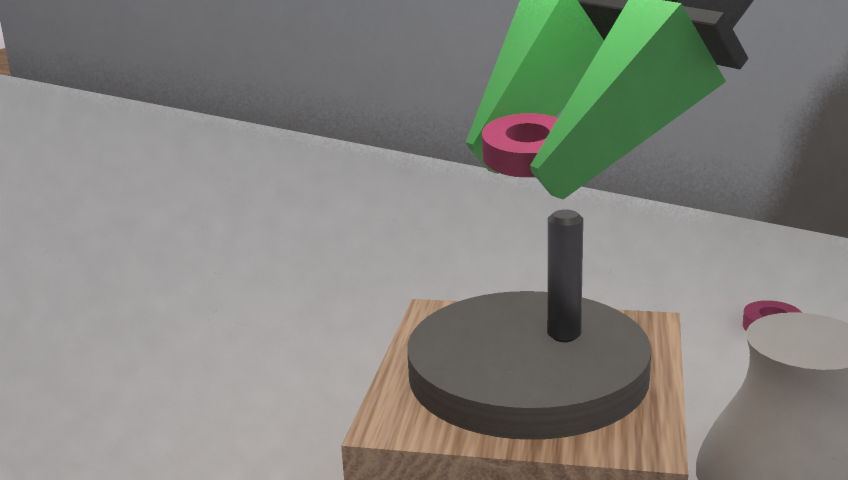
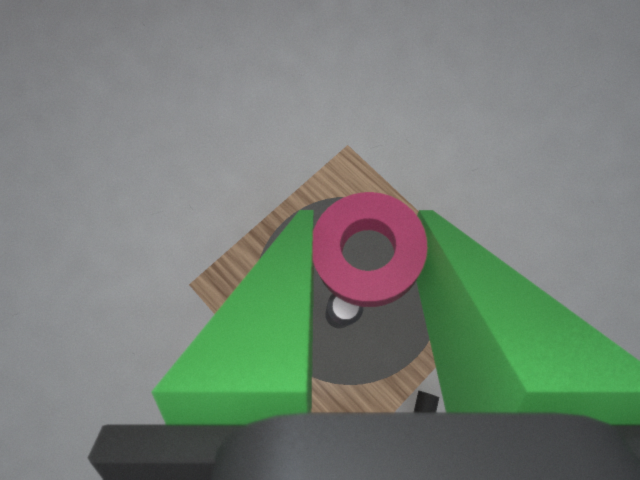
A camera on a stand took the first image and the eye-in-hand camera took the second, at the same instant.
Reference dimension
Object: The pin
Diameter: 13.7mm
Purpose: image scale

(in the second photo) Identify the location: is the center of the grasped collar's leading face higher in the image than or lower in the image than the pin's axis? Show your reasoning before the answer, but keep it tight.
Lower end at (368, 254), pin at (345, 305)
Gap along the axis ≈ 24.9 mm
Pushed straight on, it lands at (360, 268)
Its miss has a component of 37.7 px toward the top of the picture
Scale that way ≈ 2.67 px/mm
Offset = 37.7 / 2.67 = 14.1 mm
Final answer: Higher
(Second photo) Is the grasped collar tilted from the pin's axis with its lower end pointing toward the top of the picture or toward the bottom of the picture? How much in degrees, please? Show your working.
Lower end at (368, 254)
10 mm back along its center line: (367, 243)
If it were straight, that would be at (372, 246)
The difference has a component of 3.1 px toward the top of the picture
At about 3.34 px/mm, that's 3.1 / 3.34 = 0.9 mm
Its rear end leans asin(0.9 / 10) = 5° that way, so its lower end points toward the bottom of the picture
Final answer: Down, 5°
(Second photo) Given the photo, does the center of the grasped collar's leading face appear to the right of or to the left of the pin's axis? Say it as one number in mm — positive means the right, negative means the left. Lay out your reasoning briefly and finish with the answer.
Lower end at (368, 254), pin at (345, 305)
Gap along the axis ≈ 24.9 mm
Pushed straight on, it lands at (360, 268)
Its miss has a component of 15.1 px to the right
Scale that way ≈ 2.67 px/mm
Offset = 15.1 / 2.67 = 5.7 mm
Final answer: +5.7
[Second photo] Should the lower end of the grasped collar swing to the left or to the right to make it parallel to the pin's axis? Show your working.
Lower end at (368, 254)
10 mm back along its center line: (367, 243)
If it were straight, that would be at (372, 246)
The difference has a component of 4.2 px to the left
At about 3.43 px/mm, that's 4.2 / 3.43 = 1.2 mm
Its rear end leans asin(1.2 / 10) = 7° that way, so its lower end points to the right
Final answer: Left
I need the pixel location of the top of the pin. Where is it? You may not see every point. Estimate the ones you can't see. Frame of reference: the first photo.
(565, 214)
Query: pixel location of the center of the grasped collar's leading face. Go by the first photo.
(527, 156)
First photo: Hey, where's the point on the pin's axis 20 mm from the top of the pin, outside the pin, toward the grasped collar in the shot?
(566, 164)
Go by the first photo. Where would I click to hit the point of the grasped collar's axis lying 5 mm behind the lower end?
(527, 144)
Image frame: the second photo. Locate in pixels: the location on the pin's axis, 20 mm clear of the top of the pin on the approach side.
(349, 300)
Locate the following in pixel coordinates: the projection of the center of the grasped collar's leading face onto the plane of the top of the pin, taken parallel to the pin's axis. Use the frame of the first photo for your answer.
(527, 218)
